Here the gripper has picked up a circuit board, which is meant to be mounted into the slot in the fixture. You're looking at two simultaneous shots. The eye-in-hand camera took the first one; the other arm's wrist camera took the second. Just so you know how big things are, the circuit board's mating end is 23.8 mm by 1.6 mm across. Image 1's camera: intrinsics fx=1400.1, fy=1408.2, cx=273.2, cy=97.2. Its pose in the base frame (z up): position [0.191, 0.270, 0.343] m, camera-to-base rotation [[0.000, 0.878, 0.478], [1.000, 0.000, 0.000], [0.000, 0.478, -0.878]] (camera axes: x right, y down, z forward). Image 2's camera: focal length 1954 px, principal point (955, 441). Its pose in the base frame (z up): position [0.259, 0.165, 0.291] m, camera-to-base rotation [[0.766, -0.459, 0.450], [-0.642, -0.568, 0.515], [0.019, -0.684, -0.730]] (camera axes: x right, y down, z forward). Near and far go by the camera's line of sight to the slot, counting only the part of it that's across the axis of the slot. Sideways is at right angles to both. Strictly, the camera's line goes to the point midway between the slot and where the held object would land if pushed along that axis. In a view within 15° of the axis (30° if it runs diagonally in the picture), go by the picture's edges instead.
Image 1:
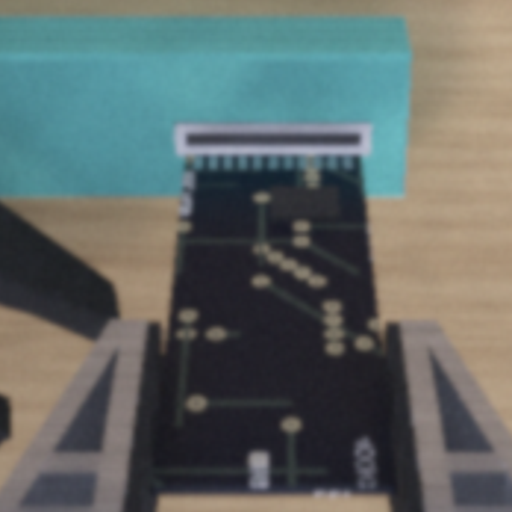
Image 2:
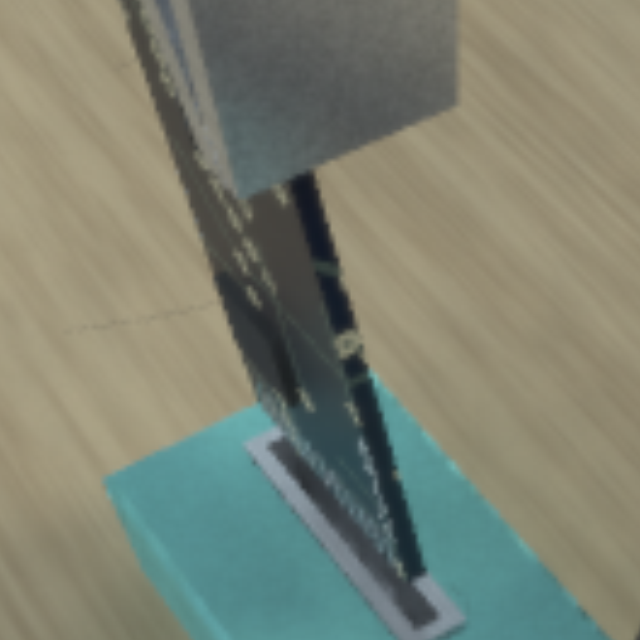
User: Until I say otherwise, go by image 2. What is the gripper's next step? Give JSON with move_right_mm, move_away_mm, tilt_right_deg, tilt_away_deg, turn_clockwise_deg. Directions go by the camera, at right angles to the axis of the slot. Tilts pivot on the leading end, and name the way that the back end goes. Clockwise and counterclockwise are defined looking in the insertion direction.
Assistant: {"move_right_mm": -0.2, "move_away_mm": -0.1, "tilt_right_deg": 0, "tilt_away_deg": 0, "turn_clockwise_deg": 0}
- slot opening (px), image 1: (273, 139)
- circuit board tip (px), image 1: (273, 158)
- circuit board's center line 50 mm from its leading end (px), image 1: (273, 407)
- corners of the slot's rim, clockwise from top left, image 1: (185, 133), (361, 133), (361, 146), (185, 146)
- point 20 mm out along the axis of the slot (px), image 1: (273, 220)
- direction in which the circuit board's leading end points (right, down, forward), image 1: [0.00, -0.48, 0.88]
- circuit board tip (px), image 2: (339, 486)
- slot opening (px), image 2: (350, 527)
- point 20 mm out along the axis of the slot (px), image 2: (291, 342)
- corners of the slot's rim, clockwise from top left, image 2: (265, 444), (289, 432), (441, 616), (416, 631)
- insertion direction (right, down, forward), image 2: [-0.02, 0.68, 0.73]
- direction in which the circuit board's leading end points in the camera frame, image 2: [-0.02, 0.68, 0.73]
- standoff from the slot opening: 4.7 mm
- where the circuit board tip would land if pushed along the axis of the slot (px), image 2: (352, 526)
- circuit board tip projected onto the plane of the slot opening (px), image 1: (273, 141)
